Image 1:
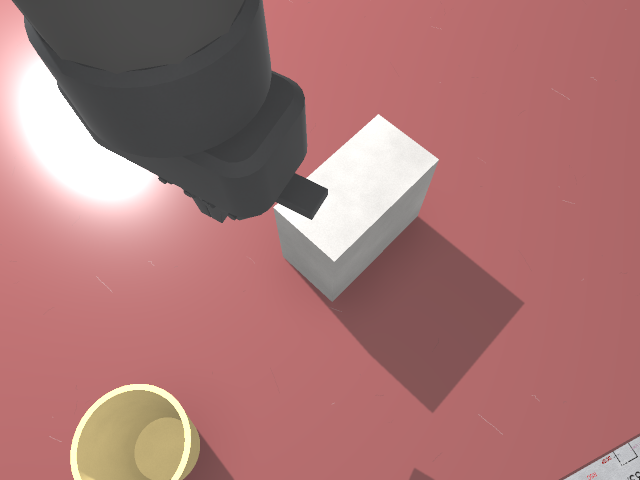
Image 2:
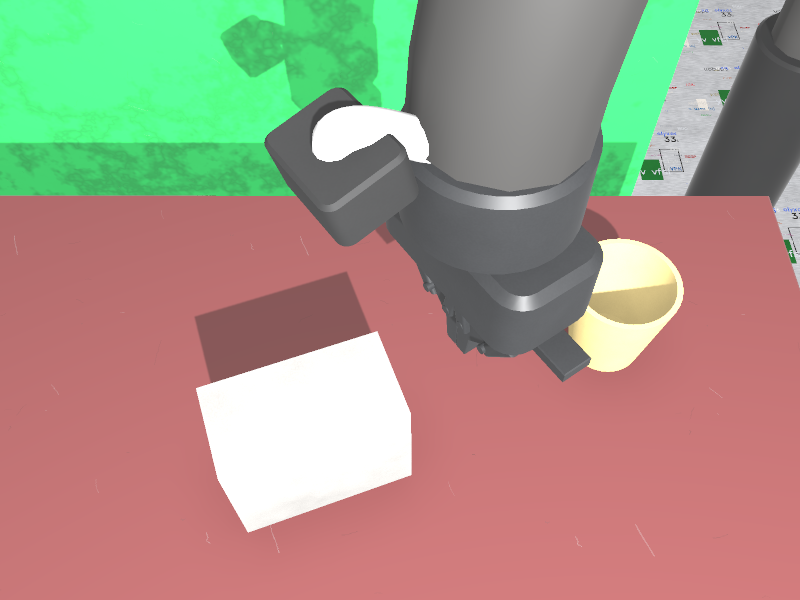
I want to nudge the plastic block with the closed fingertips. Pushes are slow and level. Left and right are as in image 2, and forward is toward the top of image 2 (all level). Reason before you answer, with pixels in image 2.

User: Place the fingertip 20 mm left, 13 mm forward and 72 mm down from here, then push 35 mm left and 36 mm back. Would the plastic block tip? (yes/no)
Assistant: Center of mass: [310, 434]
Path: [428, 379] to [365, 438]
The push is 73 mm up, and the edge of the base is 52 mm past the center of mass.
Tipping takes table friction over about 0.7, and most tables have less.
Answer: no
